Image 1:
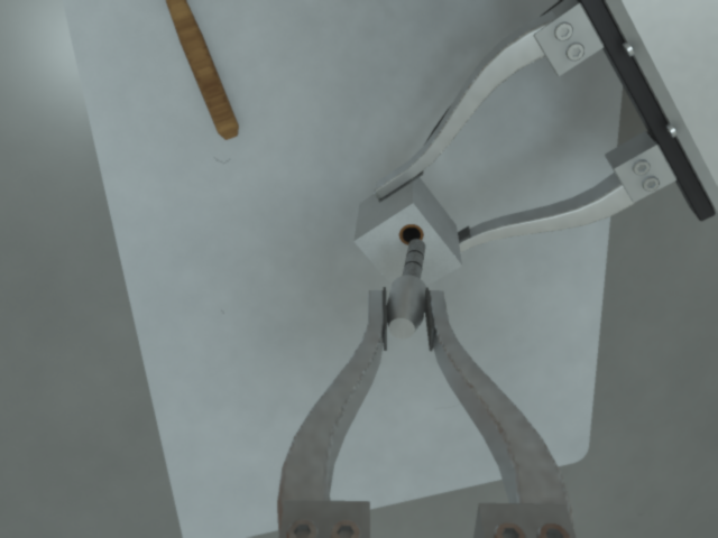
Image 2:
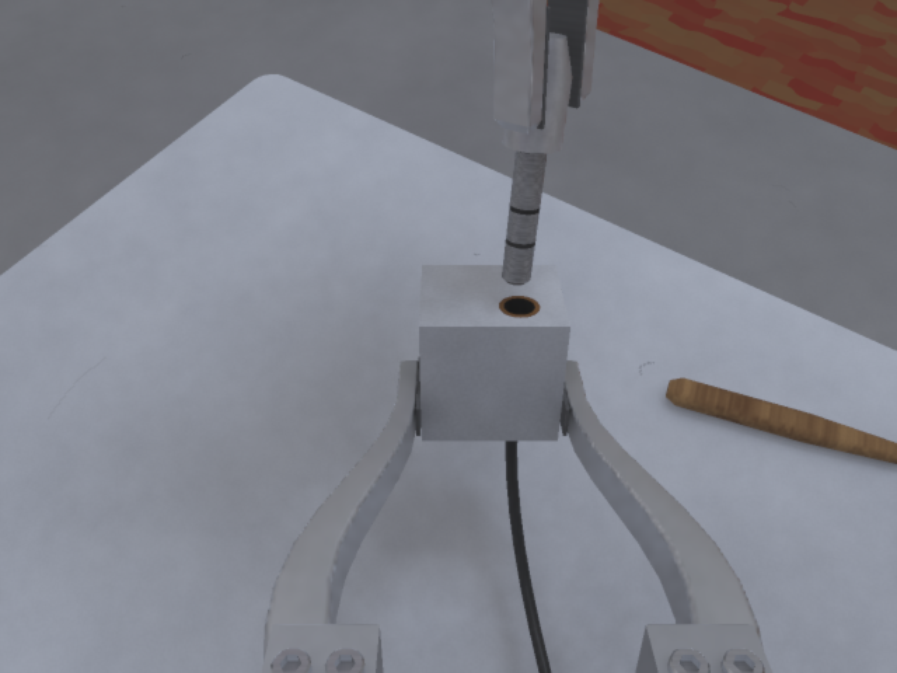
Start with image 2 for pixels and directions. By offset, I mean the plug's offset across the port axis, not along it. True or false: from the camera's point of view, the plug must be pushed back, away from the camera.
True
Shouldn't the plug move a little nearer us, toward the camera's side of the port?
No
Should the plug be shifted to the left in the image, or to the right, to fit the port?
It should be shifted to the right.
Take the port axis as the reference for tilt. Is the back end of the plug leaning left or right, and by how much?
Right, 3°
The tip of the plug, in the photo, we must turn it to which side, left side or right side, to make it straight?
right
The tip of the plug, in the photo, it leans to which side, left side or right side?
left
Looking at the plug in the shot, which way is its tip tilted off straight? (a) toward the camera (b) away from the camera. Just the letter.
a
